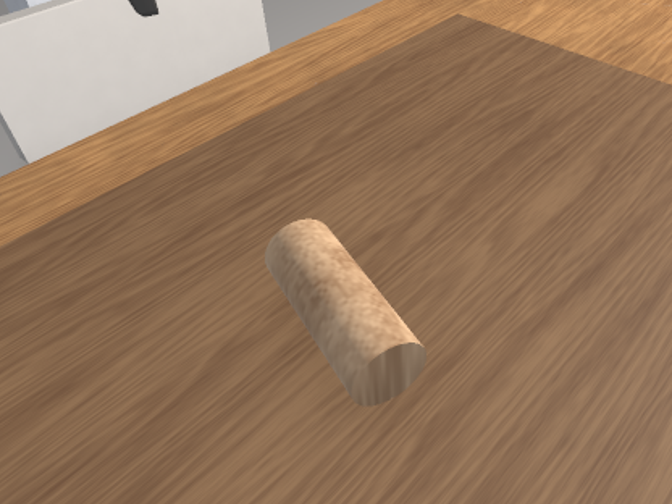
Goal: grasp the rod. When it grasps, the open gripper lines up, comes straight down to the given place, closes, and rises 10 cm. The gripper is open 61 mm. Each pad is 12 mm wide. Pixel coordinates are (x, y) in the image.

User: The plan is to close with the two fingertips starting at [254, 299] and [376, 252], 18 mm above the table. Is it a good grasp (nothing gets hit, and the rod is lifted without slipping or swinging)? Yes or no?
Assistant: Yes
